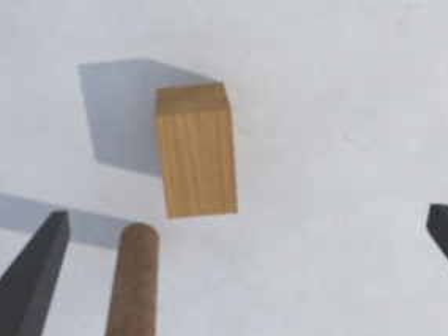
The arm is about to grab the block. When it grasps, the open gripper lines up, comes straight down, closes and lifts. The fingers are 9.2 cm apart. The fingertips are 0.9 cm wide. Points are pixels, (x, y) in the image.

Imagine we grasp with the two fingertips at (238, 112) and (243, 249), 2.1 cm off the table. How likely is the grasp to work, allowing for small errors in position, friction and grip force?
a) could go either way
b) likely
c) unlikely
c
